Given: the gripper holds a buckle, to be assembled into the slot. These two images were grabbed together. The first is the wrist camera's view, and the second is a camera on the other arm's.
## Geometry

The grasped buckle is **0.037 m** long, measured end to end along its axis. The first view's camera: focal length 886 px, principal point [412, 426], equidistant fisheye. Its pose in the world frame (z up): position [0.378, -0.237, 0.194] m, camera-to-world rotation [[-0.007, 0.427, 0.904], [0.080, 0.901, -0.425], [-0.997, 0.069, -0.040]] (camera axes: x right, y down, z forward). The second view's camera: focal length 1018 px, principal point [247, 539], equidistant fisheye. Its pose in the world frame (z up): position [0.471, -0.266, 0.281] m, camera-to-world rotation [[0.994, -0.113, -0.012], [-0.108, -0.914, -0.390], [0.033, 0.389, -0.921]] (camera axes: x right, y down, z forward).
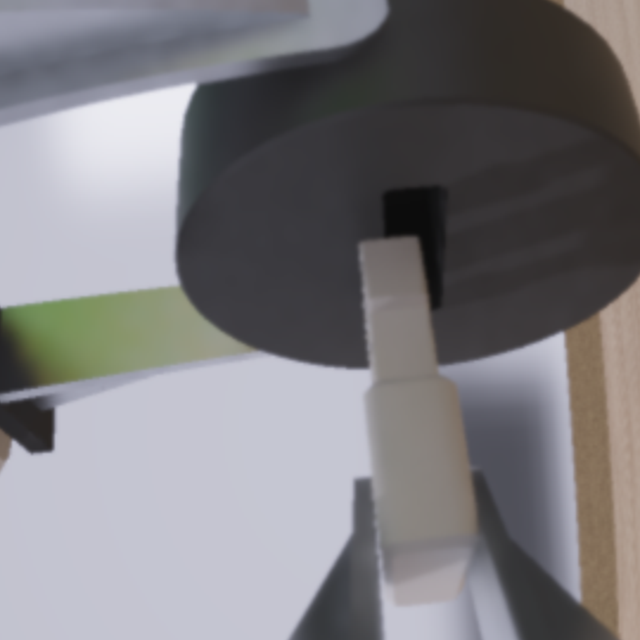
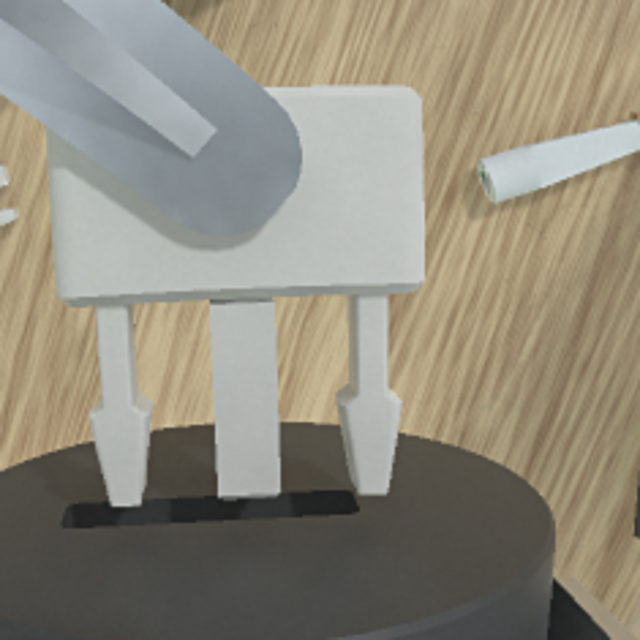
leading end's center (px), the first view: [390, 294]
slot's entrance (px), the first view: [415, 256]
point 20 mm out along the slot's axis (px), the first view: [433, 404]
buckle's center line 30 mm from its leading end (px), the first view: [420, 525]
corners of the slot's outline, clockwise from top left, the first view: [381, 189], [448, 184], [442, 309], [389, 314]
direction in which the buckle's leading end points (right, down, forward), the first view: [-0.12, -0.93, 0.36]
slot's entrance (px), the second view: [209, 508]
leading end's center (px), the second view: [248, 489]
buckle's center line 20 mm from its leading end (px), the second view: [240, 276]
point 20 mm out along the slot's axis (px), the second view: [199, 305]
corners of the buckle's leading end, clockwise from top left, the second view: [116, 485], [377, 472], [388, 493], [110, 506]
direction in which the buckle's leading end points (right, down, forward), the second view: [0.04, 0.94, 0.35]
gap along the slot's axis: 3 mm
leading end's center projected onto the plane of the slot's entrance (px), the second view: [249, 518]
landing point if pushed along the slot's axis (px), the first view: [387, 274]
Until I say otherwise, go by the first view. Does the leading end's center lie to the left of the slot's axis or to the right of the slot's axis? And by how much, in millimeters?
left, 4 mm
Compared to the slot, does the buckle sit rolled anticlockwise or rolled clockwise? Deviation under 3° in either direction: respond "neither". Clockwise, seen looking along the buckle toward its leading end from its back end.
neither
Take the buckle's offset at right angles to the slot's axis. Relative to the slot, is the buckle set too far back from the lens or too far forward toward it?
Too far back from the lens, 4 mm.
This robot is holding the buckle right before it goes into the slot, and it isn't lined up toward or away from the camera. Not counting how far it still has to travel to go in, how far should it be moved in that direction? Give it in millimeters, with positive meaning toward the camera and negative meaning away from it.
+4 mm
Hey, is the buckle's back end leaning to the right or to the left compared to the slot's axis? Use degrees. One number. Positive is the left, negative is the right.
-1
